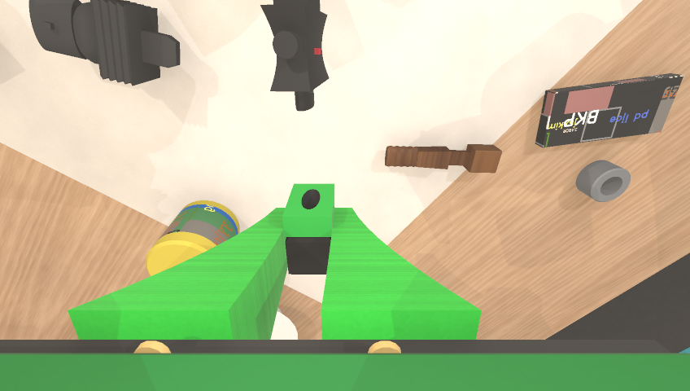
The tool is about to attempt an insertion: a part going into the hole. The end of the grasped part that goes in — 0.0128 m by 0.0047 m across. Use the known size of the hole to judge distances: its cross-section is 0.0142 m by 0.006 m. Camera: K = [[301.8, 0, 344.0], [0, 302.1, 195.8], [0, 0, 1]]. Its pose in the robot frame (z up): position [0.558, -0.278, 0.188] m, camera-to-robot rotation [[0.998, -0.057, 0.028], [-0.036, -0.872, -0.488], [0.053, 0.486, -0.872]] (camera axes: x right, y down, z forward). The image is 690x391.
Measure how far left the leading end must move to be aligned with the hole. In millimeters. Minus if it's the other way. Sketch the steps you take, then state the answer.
Leading end at [305, 107], hole at [310, 198]
Gap along the axis ≈ 29.2 mm
Pushed straight in, it lands at [310, 196]
Its miss has a component of 0.1 px left
Scale that way ≈ 3.03 px/mm
Offset = 0.1 / 3.03 = 0.0 mm
So: 0.0
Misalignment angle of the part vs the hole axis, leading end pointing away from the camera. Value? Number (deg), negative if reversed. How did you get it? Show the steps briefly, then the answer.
If it were straight, the part would be seen about 79° from end-on
It's seen about 80° from end-on
Its rear end leans 80 - 79 = 1° away from the camera, so its leading end points toward the camera
So: -1
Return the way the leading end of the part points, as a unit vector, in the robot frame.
[-0.03, -1.00, 0.04]
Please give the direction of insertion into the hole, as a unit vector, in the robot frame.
[-0.04, -1.00, 0.03]
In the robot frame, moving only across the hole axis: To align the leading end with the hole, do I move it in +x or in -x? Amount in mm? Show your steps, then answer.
Move right ≈ 0.0 mm, along [1.00, -0.04, -0.07]
Move away from the camera ≈ -1.7 mm, along [-0.07, -0.03, -1.00]
x: 0.0 × 1.0 + -1.7 × -0.07 = 0.1 mm
So: 0.1 mm +x
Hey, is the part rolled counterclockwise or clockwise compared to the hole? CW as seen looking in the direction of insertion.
clockwise
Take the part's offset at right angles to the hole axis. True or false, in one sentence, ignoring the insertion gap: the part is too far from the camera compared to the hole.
True, it is too far from the camera.
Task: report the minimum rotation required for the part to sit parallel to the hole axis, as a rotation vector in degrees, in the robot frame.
[0, 0, 0]
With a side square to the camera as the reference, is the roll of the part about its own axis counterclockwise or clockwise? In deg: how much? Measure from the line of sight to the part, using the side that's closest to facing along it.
13 deg clockwise
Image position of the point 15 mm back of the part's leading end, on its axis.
[301, 49]
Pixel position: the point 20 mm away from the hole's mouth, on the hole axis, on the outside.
[307, 139]
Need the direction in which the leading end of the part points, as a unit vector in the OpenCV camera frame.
[0.01, 0.89, 0.45]
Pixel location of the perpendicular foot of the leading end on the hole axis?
[305, 108]
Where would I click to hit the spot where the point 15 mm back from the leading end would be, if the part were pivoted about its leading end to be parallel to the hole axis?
[302, 49]
